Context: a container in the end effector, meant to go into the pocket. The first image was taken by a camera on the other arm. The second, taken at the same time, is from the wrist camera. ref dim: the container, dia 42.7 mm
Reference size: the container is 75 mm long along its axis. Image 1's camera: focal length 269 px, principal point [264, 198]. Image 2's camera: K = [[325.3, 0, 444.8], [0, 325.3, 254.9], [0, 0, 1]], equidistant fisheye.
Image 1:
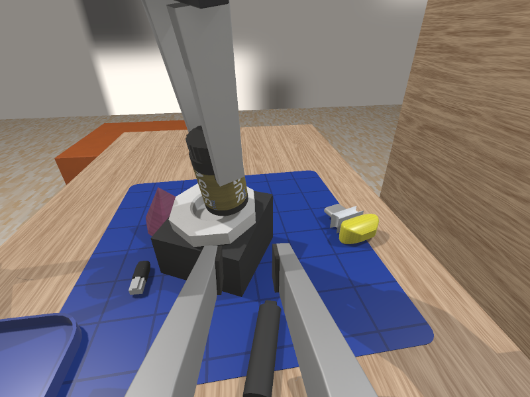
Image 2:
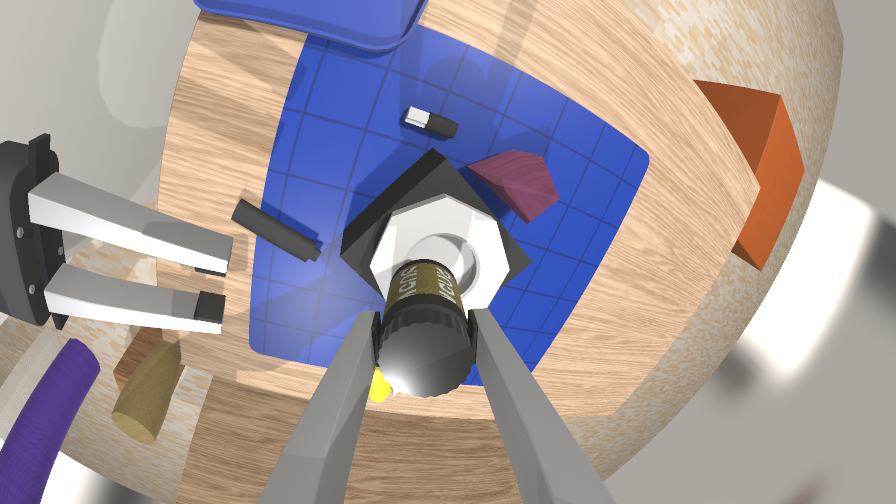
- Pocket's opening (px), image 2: [441, 270]
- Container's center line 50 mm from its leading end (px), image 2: [424, 332]

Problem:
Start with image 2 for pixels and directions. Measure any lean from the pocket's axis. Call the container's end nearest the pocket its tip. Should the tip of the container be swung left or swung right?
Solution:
It should be swung left.
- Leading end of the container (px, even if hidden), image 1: [227, 201]

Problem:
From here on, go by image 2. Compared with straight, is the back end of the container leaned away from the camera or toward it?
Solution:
Toward the camera

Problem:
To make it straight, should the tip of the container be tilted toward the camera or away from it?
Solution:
The tip should be tilted 2° toward the camera.
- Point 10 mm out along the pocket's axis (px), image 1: [212, 195]
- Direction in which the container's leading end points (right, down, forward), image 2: [-0.07, -0.31, 0.95]

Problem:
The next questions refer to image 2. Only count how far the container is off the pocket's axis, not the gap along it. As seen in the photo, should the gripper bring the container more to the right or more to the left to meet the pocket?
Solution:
It should bring it more to the right.

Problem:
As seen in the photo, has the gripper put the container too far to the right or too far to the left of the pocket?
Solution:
It has put it too far to the left.

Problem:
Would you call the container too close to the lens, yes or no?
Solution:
No
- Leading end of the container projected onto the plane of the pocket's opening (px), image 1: [228, 206]
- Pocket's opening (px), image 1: [214, 203]
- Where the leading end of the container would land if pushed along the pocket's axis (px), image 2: [423, 285]
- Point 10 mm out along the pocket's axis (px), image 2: [443, 277]
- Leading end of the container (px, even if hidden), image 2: [423, 290]

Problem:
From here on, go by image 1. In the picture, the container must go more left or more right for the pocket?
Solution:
More left

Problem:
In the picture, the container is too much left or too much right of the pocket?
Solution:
Too much right
